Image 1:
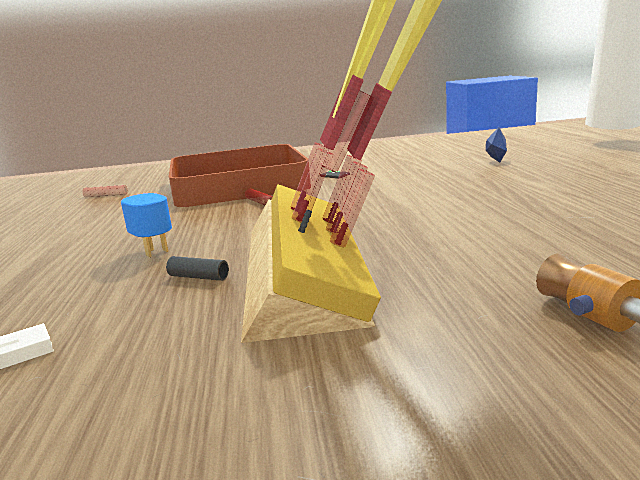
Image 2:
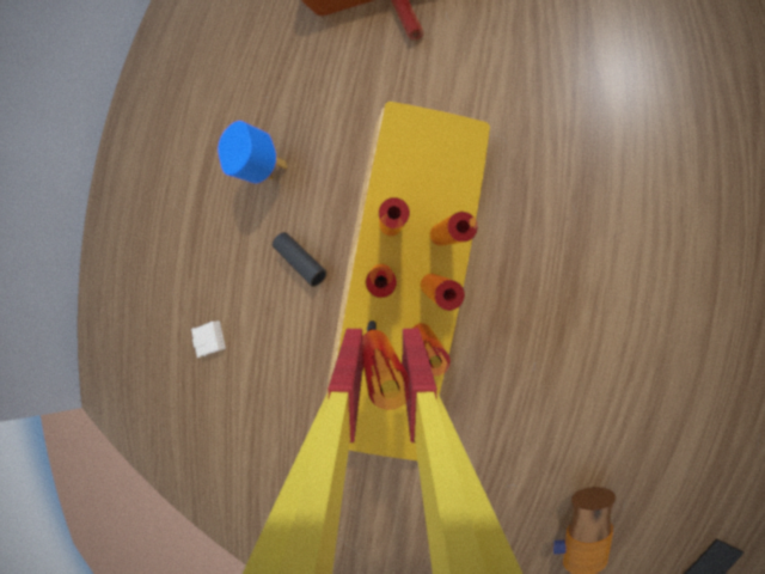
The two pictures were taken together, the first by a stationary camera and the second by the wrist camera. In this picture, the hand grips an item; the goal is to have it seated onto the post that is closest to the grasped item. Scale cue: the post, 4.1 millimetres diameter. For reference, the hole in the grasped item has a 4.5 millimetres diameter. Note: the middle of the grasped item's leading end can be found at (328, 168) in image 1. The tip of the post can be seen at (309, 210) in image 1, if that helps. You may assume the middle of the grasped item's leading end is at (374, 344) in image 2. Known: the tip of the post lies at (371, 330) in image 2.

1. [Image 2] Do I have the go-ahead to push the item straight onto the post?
Not yet. Swing the item's rear end 5.6 degrees left, pivoting on its leading end. Move the item 2.0 mm left and 0.7 mm toward the bottom of the picture. Then slide it straight on.

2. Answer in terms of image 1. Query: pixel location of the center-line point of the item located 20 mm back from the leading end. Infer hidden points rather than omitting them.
(345, 135)

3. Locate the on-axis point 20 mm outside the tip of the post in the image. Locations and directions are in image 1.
(322, 177)

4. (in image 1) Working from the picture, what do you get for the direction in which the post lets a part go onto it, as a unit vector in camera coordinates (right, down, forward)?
[-0.36, 0.89, 0.27]

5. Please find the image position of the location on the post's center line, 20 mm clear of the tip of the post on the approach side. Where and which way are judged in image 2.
(369, 342)

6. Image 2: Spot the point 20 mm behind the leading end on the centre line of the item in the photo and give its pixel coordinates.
(379, 359)

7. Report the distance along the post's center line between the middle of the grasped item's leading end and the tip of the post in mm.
25.9 mm

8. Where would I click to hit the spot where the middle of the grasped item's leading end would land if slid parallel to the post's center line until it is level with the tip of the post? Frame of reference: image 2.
(375, 329)

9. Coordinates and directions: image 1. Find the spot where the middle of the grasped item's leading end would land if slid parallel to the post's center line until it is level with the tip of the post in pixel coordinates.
(312, 211)
